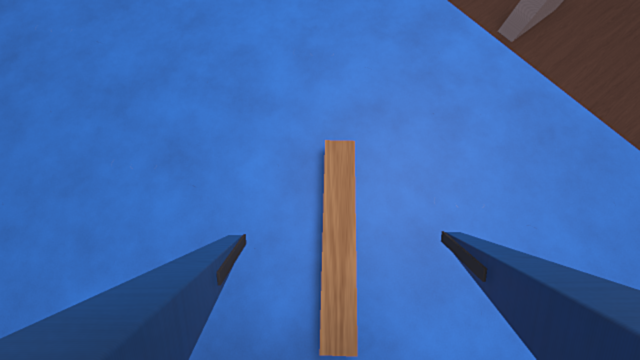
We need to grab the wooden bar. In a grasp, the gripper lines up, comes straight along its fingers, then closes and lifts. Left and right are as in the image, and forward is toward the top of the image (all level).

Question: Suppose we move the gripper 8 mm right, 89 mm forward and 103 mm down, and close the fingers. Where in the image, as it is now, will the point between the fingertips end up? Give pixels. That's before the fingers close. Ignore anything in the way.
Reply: [341, 153]

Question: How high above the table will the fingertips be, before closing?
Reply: 31 mm

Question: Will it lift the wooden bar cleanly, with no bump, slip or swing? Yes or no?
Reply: No

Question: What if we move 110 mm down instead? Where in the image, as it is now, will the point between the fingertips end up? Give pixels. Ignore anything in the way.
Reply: [334, 250]

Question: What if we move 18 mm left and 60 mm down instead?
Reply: [310, 246]

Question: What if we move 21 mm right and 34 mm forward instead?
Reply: [382, 170]

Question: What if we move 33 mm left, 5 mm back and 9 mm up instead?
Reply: [269, 246]
